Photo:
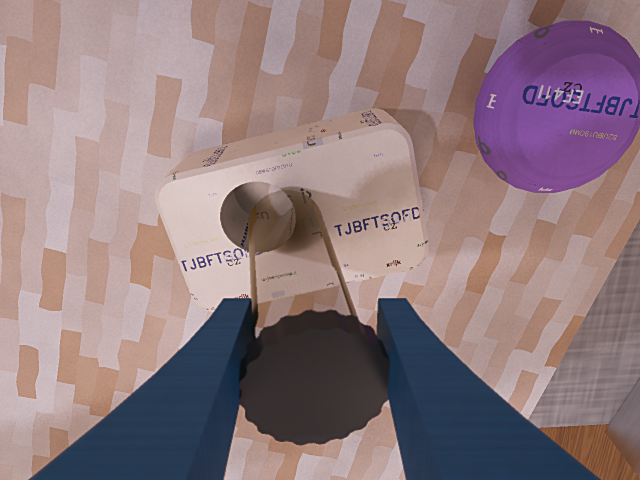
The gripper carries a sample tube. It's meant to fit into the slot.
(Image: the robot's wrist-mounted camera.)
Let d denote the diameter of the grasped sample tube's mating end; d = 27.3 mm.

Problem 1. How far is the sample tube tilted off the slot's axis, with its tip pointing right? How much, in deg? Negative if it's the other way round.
-7.6
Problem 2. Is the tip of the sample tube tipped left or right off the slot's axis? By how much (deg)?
7.6 degrees left
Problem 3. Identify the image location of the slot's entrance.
[257, 218]
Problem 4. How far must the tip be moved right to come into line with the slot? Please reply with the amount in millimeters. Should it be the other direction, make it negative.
-10.3
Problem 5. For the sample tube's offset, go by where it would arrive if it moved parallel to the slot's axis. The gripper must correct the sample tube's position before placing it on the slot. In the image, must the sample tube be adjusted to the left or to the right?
To the left
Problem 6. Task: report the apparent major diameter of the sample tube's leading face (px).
67
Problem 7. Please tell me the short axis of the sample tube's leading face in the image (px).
60
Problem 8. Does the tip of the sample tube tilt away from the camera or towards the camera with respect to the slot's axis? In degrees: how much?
3.8 degrees towards
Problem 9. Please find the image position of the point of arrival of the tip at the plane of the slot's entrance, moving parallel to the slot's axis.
[285, 220]
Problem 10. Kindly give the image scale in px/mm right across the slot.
2.7
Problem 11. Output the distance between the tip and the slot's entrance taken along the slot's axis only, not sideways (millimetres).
3.0
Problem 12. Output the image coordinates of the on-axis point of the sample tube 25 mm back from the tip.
[291, 257]
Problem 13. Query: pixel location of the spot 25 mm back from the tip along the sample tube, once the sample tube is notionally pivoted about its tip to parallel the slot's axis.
[282, 251]
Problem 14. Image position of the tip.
[285, 223]
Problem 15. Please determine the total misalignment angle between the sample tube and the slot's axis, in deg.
8.5
